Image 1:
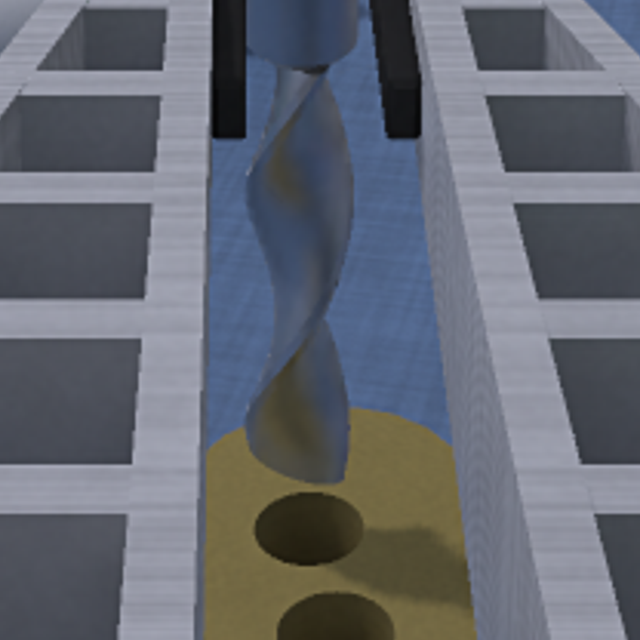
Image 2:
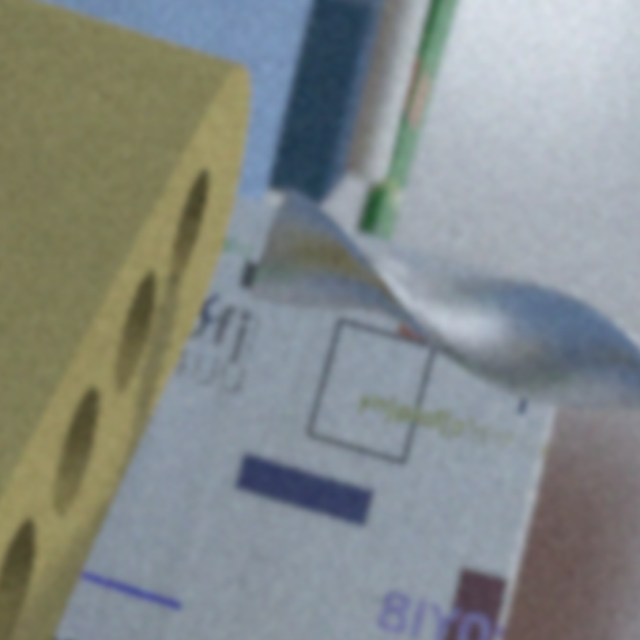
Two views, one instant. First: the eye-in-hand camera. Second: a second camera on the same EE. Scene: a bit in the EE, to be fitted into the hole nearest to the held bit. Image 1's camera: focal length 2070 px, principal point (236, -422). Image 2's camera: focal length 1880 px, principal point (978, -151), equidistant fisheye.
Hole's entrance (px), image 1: (309, 528)
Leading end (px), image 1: (296, 461)
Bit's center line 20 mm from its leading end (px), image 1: (298, 267)
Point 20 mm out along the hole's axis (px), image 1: (300, 327)
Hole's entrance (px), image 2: (189, 226)
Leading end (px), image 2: (270, 243)
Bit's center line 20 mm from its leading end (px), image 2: (503, 331)
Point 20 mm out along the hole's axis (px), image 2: (425, 298)
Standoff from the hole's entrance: 6.8 mm
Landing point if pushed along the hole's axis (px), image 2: (190, 218)
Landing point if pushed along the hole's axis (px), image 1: (299, 528)

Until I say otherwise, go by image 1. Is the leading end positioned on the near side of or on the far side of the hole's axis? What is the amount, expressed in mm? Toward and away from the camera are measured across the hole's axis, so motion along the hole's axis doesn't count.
0.0 mm

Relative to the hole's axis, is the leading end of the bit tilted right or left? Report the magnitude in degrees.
3° left

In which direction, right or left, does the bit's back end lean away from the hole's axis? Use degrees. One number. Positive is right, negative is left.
3

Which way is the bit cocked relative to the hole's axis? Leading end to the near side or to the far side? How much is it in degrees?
4° to the far side

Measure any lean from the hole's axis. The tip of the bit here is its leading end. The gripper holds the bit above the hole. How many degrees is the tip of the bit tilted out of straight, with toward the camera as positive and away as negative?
-4°
